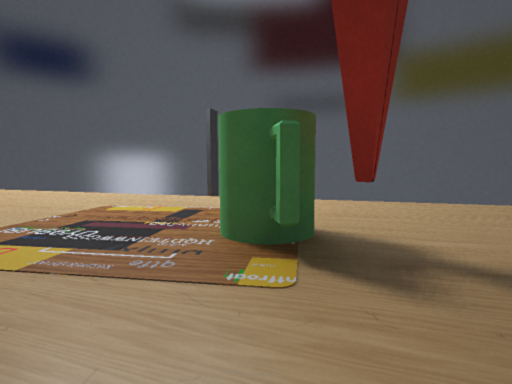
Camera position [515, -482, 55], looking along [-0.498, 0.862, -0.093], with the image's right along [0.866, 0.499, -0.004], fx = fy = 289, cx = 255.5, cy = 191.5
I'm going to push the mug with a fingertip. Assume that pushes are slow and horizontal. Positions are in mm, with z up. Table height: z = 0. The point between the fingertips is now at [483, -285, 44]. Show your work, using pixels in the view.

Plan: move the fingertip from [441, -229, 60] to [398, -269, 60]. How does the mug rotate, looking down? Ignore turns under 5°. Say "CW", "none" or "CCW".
Center of mass: [268, 183]
Path: [326, 158] to [262, 158]
Looking along the push, its line passes 16 mm right of the center of mass.
Pushing on the right turns it counterclockwise.
Answer: CCW
